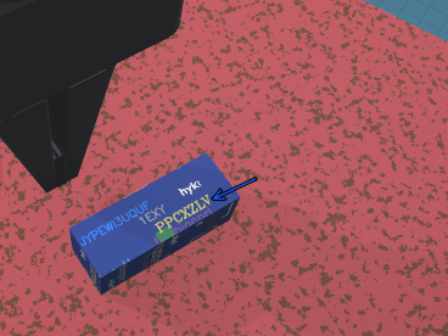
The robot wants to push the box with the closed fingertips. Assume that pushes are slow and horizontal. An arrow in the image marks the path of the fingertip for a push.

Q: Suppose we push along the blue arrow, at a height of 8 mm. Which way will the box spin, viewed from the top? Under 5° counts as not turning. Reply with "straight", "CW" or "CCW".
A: straight
